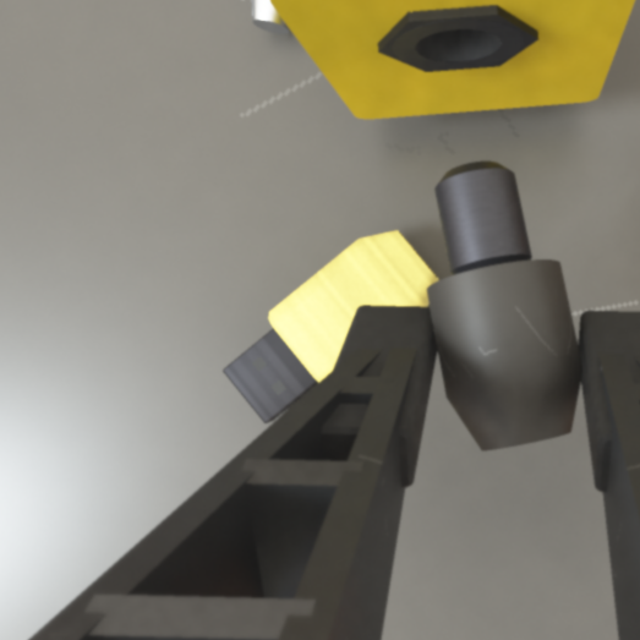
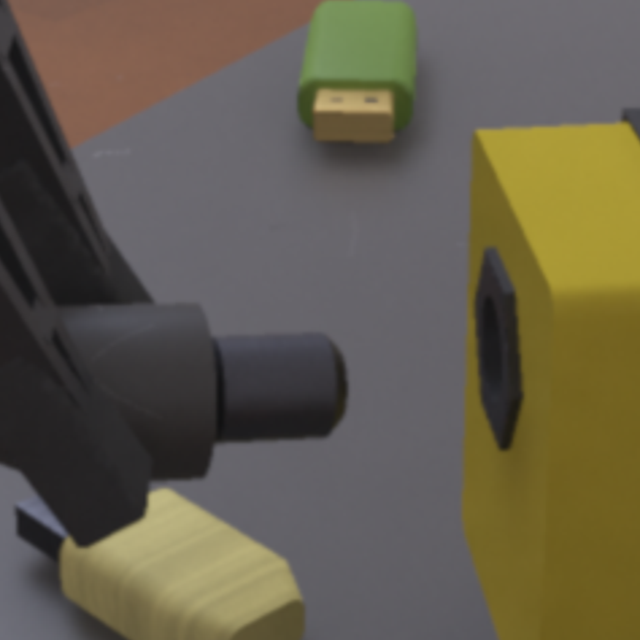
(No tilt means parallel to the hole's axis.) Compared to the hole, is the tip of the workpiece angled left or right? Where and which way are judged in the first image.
Left.

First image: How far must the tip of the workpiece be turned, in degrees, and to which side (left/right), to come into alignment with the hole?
7 degrees, right

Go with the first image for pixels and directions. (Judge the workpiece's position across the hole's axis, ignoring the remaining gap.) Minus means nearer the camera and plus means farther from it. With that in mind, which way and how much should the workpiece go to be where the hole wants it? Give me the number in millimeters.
-2.6 mm

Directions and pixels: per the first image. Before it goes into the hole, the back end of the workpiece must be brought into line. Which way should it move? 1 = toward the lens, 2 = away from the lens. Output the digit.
2
